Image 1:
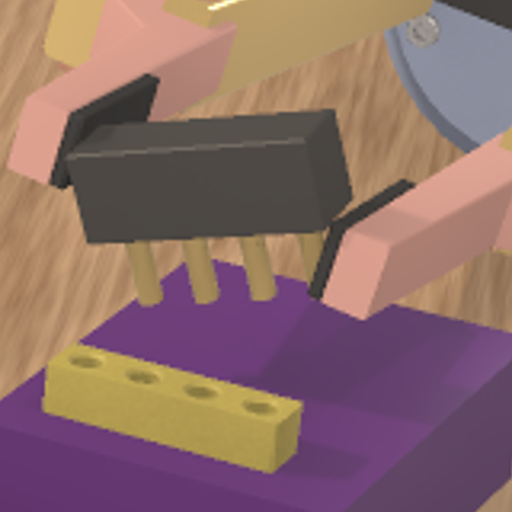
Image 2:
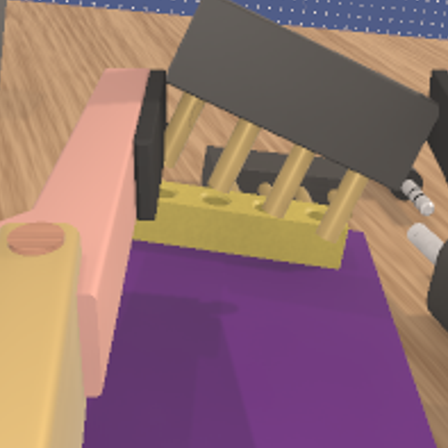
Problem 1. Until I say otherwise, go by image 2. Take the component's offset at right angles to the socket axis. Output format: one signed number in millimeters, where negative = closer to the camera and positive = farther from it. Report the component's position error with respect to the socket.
-15
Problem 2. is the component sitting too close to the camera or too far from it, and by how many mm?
too close to the camera, 15 mm
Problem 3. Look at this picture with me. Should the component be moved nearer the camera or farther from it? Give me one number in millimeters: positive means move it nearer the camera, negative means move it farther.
-15 mm
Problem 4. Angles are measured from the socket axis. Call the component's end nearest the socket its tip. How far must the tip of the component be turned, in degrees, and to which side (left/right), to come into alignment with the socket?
16 degrees, right
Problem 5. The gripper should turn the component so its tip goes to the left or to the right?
So the tip goes to the right.
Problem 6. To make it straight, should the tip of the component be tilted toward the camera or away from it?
The tip should be tilted 10° away from the camera.
